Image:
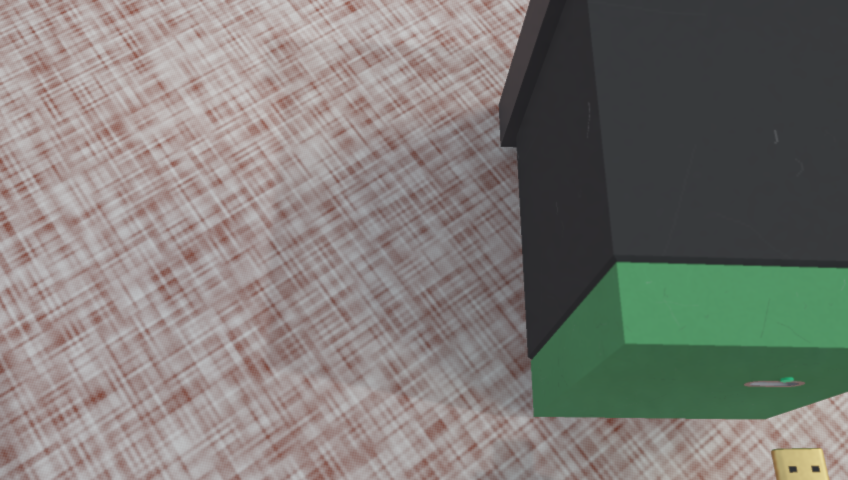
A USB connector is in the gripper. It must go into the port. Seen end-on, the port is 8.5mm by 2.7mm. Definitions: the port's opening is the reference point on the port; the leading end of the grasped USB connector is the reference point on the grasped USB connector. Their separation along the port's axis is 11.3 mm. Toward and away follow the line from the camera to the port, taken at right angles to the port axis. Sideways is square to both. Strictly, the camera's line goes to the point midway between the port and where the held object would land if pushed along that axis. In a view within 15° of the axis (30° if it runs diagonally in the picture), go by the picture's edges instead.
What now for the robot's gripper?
Turn the USB connector 4° clockwise, as seen from its tail end. Shift the USB connector 1.6 mm left and 2.6 mm away from the camera. Then slide it straight in.

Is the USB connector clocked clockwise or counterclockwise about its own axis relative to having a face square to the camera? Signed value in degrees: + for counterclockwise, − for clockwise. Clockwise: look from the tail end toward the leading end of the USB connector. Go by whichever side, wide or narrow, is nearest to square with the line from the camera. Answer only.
-26

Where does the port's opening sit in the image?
(774, 383)

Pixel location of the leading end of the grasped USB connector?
(796, 449)

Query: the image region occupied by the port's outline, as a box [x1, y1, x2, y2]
[749, 381, 799, 385]

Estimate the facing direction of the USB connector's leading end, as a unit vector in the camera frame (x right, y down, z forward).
[-0.02, -0.91, 0.41]

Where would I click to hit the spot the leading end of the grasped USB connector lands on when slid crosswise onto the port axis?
(786, 451)

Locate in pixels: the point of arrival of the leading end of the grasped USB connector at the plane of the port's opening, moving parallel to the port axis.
(783, 380)
